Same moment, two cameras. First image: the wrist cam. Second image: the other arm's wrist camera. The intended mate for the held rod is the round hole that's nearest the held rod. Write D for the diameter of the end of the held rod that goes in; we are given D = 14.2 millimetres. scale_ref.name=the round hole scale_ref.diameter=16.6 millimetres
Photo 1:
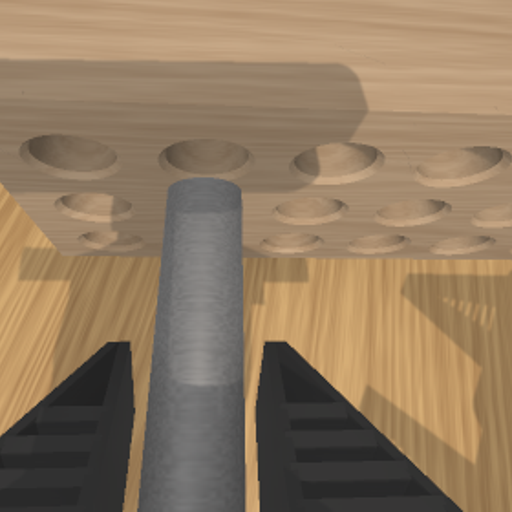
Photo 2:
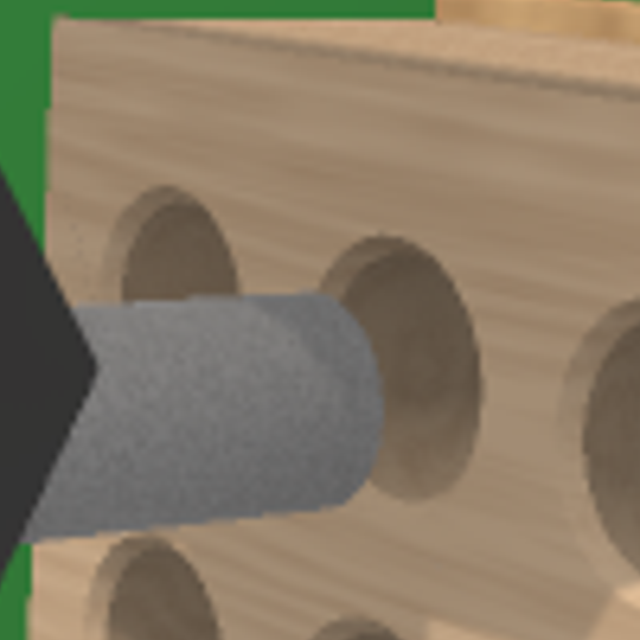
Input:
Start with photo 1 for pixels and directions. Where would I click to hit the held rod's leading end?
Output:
(204, 192)
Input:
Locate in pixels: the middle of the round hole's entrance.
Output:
(206, 162)
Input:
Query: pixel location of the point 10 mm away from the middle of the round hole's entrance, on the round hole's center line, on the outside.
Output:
(205, 212)
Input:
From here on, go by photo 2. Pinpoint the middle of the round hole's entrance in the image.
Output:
(388, 378)
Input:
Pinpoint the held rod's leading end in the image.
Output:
(315, 400)
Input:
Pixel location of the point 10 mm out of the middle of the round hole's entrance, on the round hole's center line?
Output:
(266, 389)
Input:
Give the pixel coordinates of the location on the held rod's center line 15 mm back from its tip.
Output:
(122, 417)
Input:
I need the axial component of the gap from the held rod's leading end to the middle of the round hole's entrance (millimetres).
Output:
5.8 mm
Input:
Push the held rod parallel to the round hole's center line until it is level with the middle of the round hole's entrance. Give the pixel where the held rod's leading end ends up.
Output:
(385, 394)
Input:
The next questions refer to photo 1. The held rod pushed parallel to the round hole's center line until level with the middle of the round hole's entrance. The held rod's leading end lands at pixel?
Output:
(205, 164)
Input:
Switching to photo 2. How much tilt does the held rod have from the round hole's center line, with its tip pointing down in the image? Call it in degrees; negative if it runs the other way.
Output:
0
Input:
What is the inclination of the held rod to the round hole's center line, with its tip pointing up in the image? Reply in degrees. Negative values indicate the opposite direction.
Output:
0
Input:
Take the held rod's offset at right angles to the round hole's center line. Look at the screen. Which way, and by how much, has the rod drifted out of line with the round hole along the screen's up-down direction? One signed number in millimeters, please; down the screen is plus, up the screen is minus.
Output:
+1.0 mm
